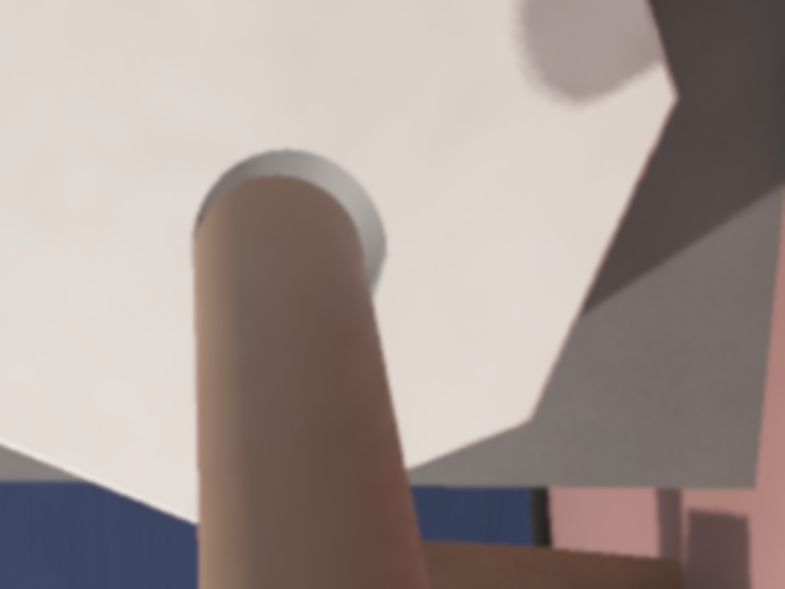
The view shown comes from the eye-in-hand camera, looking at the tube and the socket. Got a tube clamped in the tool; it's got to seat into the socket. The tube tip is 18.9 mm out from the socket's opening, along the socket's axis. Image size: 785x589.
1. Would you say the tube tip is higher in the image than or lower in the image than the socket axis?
higher
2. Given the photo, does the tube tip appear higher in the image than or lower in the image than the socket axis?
higher
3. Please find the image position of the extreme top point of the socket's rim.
[285, 149]
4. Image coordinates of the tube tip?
[278, 263]
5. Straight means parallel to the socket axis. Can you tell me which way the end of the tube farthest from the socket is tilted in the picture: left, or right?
Right
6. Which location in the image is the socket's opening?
[289, 253]
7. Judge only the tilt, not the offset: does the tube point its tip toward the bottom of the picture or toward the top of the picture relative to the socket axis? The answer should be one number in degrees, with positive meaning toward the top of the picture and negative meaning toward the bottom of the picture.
6.8
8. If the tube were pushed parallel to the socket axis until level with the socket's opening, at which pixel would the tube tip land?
[286, 221]
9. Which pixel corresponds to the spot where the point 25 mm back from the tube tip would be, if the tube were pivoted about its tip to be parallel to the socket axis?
[265, 329]
